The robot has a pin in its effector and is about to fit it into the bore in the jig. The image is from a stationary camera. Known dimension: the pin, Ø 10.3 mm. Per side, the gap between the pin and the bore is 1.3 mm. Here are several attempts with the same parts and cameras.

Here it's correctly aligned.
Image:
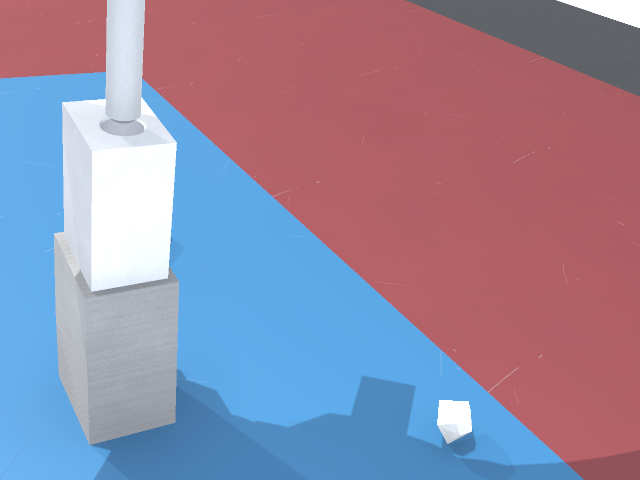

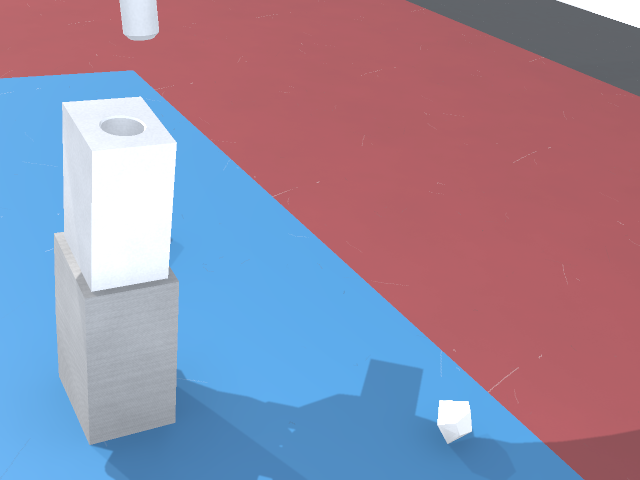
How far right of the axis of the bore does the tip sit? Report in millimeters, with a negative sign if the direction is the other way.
4.7

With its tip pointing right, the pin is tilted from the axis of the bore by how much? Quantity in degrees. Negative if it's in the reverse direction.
8
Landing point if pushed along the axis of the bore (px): (138, 118)

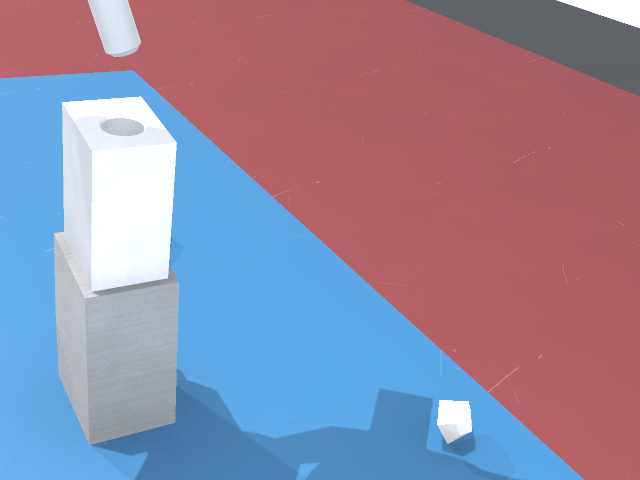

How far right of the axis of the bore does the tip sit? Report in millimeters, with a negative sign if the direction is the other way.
0.1

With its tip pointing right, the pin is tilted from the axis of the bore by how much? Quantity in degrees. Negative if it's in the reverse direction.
19
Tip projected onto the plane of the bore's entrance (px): (122, 131)

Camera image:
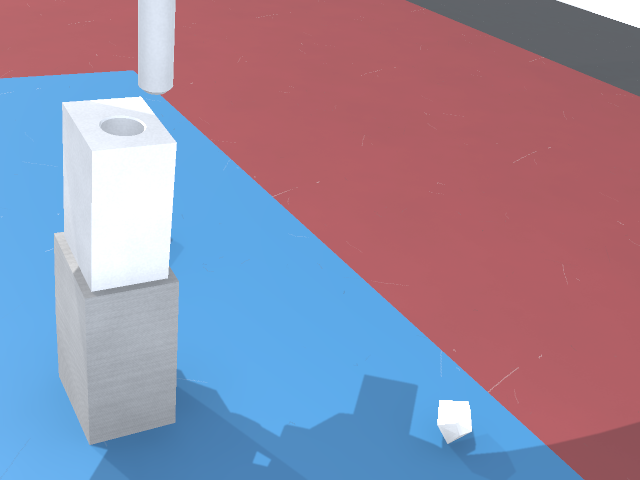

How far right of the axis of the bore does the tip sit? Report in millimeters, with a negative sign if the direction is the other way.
9.2

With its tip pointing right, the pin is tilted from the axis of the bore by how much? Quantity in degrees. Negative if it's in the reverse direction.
2
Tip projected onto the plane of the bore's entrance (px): (153, 123)

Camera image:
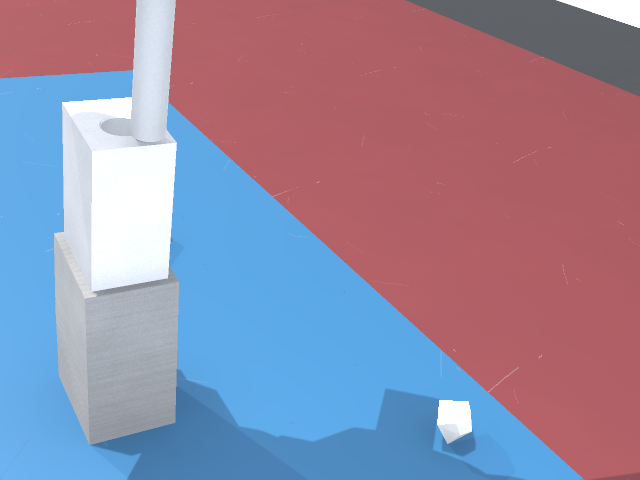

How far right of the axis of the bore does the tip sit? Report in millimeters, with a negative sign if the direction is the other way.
7.4

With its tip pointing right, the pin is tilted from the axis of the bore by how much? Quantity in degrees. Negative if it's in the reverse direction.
-1
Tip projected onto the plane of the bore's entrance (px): (147, 139)

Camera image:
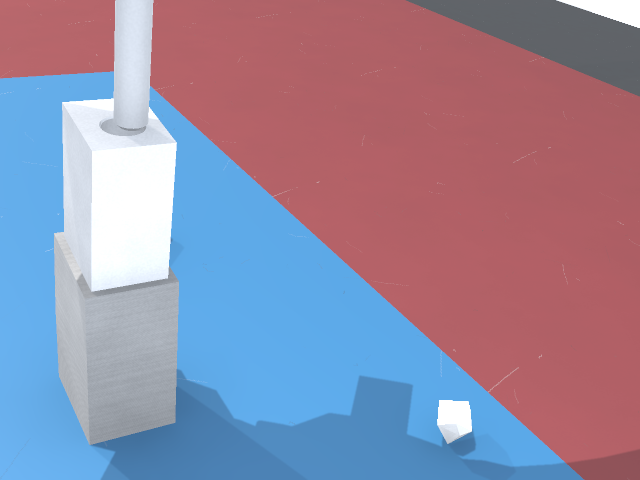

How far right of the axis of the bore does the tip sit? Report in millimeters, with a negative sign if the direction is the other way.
2.3

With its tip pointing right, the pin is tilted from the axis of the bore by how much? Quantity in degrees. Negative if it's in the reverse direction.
0
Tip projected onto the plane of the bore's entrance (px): (130, 126)

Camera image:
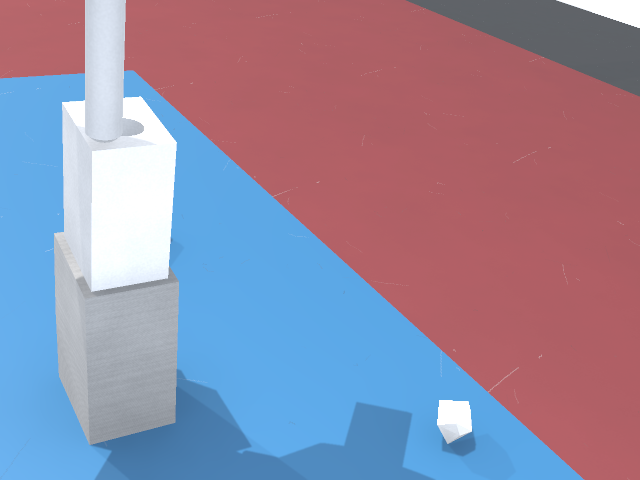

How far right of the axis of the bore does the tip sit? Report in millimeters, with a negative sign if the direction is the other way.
-5.4

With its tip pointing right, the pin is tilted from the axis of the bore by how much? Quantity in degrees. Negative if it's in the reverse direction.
0
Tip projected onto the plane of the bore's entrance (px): (103, 146)

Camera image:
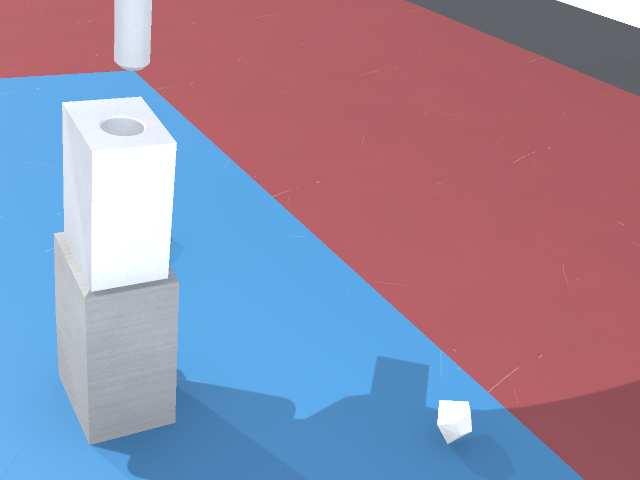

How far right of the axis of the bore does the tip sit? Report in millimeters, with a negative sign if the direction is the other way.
2.2

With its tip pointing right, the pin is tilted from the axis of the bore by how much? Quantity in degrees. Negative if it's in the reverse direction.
0
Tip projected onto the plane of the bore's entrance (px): (130, 119)
